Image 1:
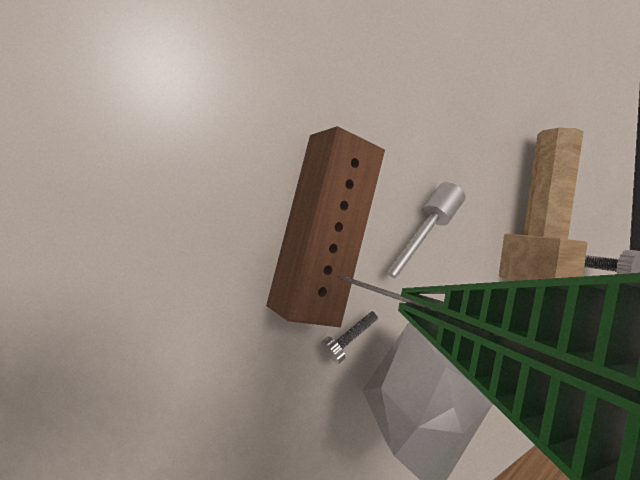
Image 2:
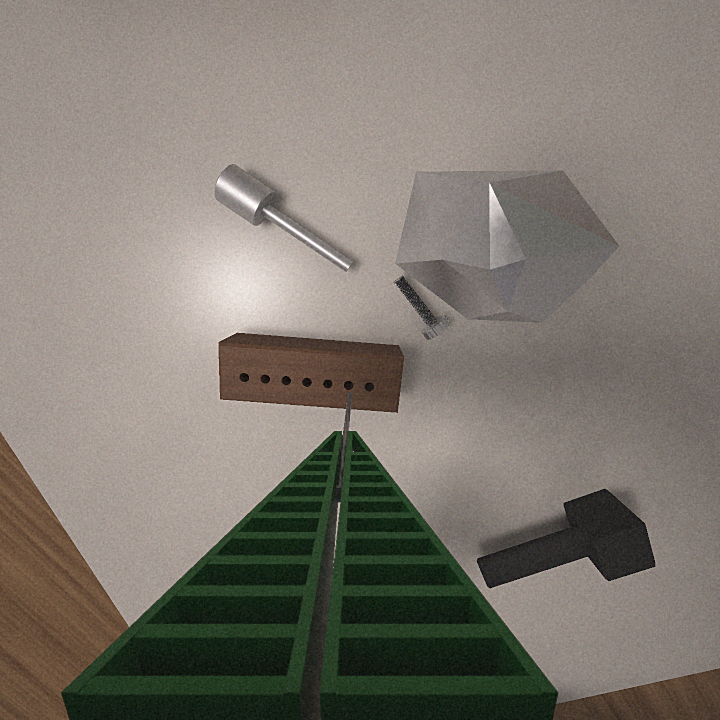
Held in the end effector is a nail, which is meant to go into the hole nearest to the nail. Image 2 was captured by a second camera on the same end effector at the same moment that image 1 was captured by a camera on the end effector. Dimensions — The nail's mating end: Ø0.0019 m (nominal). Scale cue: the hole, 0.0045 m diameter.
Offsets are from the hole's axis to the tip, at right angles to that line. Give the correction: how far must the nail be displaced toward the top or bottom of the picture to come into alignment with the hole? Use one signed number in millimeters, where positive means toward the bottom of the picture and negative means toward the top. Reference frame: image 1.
-1.1 mm
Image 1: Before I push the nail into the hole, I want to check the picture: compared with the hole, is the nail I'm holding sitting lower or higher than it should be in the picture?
lower
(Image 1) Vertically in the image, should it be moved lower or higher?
Higher
